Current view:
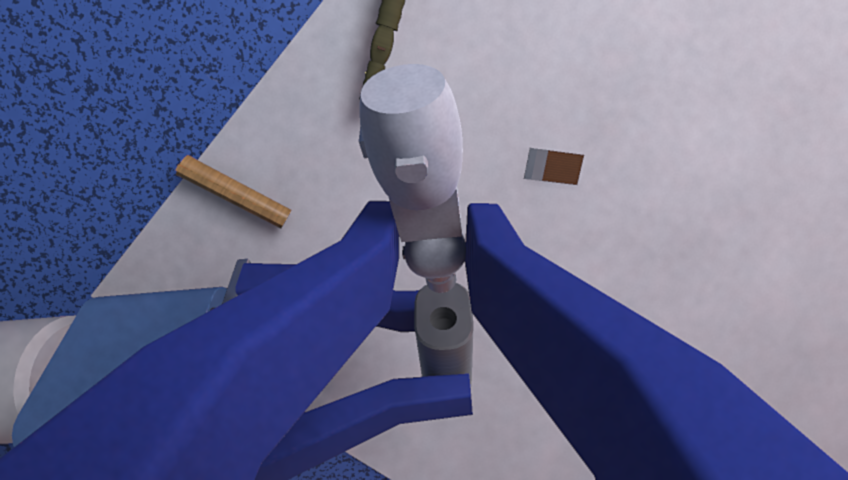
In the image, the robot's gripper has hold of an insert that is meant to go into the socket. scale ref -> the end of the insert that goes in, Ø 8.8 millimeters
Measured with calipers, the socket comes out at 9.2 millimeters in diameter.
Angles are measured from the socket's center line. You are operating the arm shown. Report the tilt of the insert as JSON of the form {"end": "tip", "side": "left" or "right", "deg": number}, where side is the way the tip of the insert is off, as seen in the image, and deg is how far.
{"end": "tip", "side": "right", "deg": 4.6}

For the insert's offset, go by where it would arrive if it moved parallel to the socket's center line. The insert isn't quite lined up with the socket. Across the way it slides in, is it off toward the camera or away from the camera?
toward

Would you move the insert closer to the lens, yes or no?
No

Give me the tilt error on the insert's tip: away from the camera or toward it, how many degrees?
Away from the camera, 2.7°

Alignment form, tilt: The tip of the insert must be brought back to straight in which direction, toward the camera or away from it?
The tip must be brought back 2.7° toward the camera.

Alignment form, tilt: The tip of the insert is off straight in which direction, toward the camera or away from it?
The tip is off straight by 2.7° away from the camera.
